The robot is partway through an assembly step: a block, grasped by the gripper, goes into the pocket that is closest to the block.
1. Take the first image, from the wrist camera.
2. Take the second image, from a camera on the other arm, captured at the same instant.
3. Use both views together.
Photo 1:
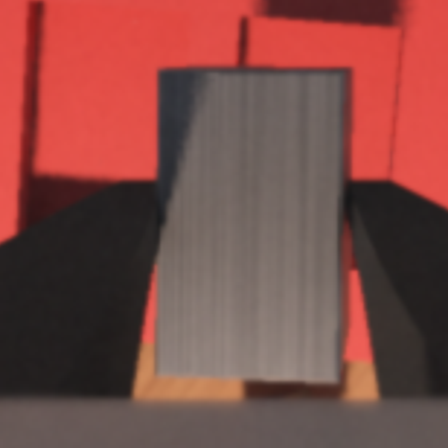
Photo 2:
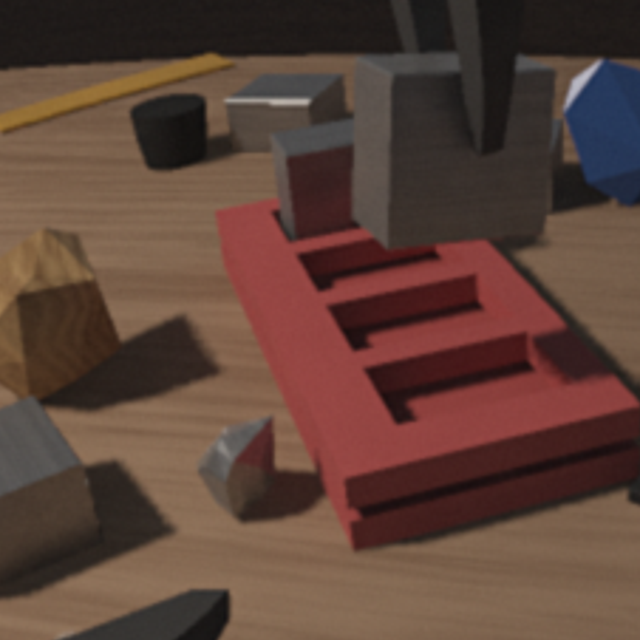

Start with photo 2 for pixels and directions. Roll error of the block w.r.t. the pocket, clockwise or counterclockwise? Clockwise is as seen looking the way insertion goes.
counterclockwise

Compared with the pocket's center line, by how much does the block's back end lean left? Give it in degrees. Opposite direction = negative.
-6

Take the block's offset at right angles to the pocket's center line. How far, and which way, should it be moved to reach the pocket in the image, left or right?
2 mm right

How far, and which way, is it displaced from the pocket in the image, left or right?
2 mm left

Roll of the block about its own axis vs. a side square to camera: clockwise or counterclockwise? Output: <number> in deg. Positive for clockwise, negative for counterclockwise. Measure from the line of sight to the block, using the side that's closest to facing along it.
-24

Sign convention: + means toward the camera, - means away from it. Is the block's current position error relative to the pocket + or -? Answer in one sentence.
The error is -.
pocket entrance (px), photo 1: (311, 145)
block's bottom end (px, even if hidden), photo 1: (275, 193)
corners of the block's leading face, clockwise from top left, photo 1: (204, 69), (349, 70), (347, 318), (201, 314)
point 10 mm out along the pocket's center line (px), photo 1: (311, 158)
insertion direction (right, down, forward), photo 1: [0.05, -0.14, 0.99]
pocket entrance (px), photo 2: (465, 375)
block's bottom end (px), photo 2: (447, 227)
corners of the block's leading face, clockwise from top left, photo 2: (355, 221), (500, 207), (541, 234), (389, 250)
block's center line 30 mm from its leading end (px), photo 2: (453, 86)
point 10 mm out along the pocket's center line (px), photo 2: (463, 335)
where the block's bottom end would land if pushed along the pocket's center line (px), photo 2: (456, 365)
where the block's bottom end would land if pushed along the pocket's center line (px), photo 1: (282, 145)

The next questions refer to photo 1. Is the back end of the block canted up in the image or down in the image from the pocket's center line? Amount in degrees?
up, 7 deg

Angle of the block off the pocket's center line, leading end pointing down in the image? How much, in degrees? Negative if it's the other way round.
7
